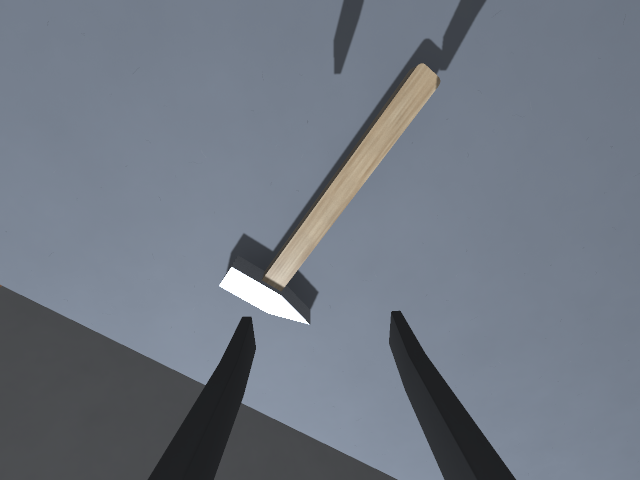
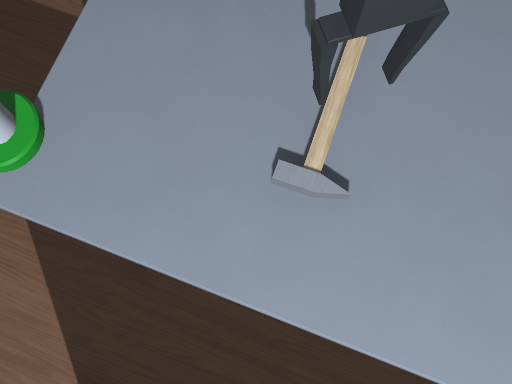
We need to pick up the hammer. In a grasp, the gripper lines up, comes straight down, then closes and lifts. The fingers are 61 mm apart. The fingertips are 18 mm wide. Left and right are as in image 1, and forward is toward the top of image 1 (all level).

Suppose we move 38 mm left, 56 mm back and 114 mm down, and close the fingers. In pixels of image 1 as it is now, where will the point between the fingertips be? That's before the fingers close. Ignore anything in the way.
(276, 297)

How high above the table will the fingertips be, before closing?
7 mm

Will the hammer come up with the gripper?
Yes.

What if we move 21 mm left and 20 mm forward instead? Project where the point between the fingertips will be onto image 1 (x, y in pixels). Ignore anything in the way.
(271, 292)

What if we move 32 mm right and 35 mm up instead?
(418, 398)

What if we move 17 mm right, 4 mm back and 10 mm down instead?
(357, 323)

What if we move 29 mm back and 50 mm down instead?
(320, 315)
